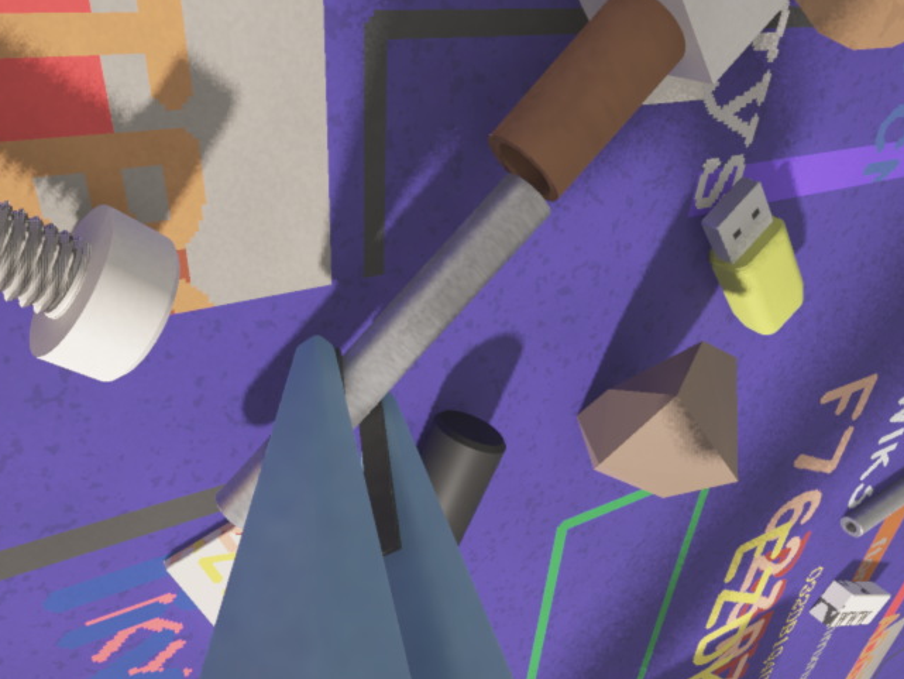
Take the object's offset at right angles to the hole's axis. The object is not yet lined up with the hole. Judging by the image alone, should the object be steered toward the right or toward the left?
Toward the left
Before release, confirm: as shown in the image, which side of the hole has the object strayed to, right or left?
Right
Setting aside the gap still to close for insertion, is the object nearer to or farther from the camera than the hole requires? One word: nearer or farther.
farther
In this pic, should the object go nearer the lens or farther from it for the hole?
Nearer
